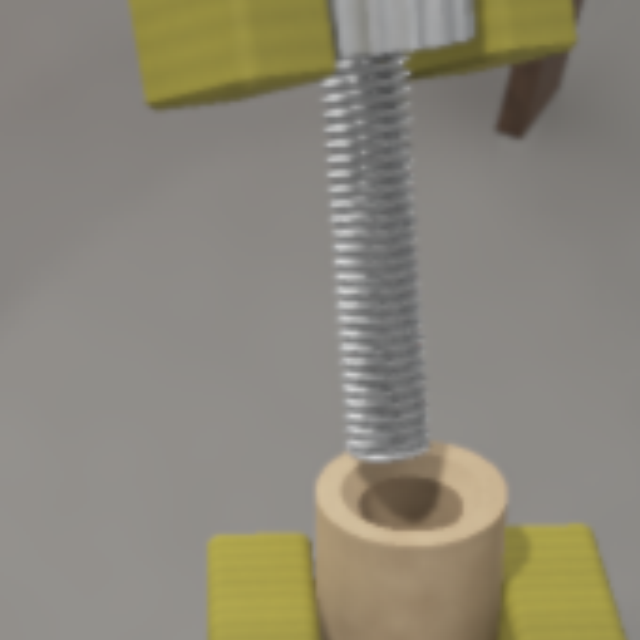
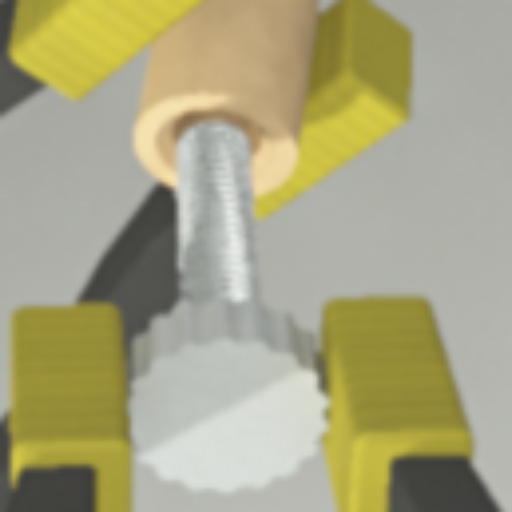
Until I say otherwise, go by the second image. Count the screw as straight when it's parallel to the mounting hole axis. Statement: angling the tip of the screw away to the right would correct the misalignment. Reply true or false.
true
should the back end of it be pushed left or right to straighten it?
left
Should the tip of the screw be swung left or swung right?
It should be swung right.
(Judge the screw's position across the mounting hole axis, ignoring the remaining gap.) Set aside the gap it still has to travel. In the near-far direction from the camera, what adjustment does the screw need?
Move it farther from the camera.
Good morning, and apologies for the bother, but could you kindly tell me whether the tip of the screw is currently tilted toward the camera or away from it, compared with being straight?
Away
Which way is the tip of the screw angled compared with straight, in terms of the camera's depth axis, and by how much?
Away from the camera, 16.5°
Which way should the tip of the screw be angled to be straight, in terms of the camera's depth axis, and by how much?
Toward the camera, 16.5°
